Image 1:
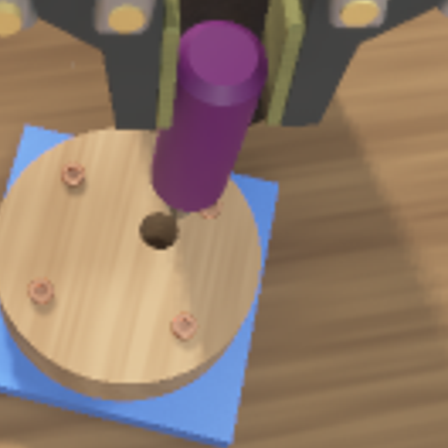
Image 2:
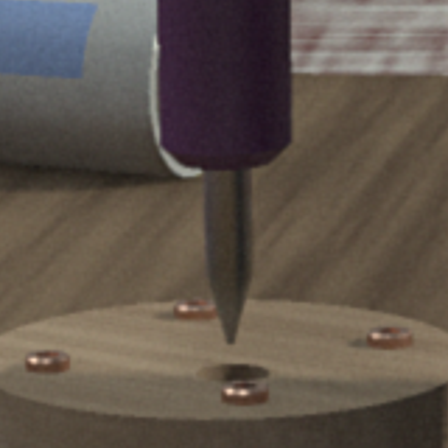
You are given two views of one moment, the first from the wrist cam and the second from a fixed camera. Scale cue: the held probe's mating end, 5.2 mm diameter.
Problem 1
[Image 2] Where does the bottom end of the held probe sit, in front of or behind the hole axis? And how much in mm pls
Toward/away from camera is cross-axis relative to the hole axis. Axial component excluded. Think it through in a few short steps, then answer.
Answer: Image 2: tip at (230, 343), hole at (233, 373)
Image 1: tip at (176, 219), hole at (159, 230)
Let g be the gap along the axis, d the offset away from image 2's camera, and s the offset to the right in image 2
s ≈ -0.3 mm
In image 2 it looks 3.1 mm out along the axis: 0.97 g + 0.25 d = 3.1
In image 1 it looks 2.8 mm across the axis (right is positive): -0.82 d - 0.57 s = 2.8
Solving: g = 4.0 mm, d = -3.2 mm
Final answer: in front, 3.2 mm

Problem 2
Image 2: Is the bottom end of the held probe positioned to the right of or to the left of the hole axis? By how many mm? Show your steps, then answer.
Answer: Tip at (230, 343), hole at (233, 373)
Gap along the axis ≈ 4.0 mm
Pushed straight in, it lands at (230, 380)
Its miss has a component of 2.6 px to the left
Scale that way ≈ 9.34 px/mm
Offset = 2.6 / 9.34 = 0.3 mm
Final answer: left, 0.3 mm
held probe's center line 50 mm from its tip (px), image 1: (209, 102)
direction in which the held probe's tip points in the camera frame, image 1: [-0.04, 0.39, 0.92]
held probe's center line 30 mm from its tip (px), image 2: (224, 66)
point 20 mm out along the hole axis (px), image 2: (233, 191)
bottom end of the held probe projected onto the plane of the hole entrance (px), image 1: (174, 227)

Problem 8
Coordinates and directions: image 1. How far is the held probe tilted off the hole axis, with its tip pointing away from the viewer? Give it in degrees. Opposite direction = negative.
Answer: 1
